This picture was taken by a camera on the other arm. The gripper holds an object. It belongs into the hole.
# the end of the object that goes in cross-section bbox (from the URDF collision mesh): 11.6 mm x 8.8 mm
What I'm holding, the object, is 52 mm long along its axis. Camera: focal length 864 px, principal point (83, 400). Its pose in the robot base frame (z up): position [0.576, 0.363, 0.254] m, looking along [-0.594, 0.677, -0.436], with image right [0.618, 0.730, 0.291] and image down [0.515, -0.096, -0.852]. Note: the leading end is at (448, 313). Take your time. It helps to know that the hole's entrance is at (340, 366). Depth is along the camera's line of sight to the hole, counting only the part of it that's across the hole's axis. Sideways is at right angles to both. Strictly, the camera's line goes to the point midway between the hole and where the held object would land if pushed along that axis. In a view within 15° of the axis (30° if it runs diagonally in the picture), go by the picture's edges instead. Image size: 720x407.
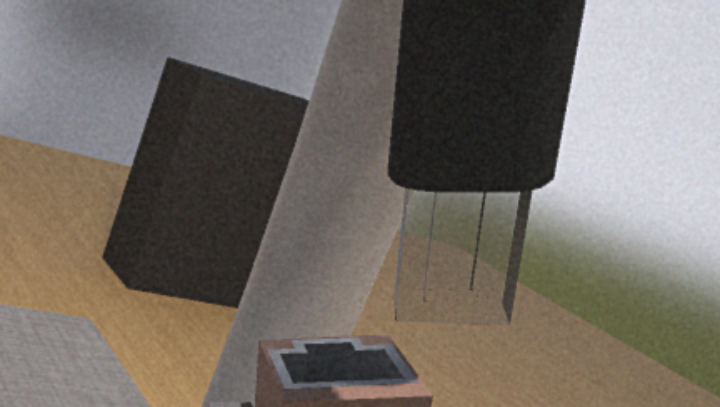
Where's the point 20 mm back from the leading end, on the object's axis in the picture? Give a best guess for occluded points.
(473, 129)
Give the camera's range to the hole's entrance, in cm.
10.3 cm
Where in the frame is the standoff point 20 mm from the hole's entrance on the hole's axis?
(360, 193)
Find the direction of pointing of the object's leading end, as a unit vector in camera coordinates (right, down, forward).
[0.06, 0.89, 0.45]
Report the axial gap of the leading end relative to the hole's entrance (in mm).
5.4
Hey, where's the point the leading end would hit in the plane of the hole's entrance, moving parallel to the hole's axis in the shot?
(441, 356)
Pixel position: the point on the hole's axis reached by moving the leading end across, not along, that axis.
(345, 323)
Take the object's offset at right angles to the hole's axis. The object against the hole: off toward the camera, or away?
away
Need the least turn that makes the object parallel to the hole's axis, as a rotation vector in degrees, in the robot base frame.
[1, 3, 1]
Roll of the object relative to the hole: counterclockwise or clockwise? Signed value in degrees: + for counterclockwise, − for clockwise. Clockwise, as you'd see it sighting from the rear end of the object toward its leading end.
-17
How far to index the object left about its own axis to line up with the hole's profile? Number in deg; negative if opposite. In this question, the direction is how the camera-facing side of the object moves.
-17
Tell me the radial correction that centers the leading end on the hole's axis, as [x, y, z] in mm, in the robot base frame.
[-6.3, -9.4, -4.0]
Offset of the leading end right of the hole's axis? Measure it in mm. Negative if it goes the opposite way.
10.7
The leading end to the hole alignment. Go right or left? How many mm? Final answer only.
10.7 mm left
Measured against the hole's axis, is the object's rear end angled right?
no
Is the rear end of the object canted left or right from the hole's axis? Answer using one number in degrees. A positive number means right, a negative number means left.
-2
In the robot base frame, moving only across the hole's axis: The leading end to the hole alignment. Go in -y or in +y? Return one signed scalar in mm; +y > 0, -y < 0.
-9.4
